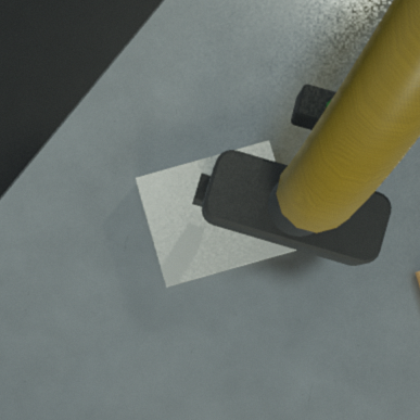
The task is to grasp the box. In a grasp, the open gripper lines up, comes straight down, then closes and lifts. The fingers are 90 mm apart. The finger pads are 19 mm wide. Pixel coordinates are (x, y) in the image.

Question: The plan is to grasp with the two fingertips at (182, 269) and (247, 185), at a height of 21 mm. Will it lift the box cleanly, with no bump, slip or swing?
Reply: No
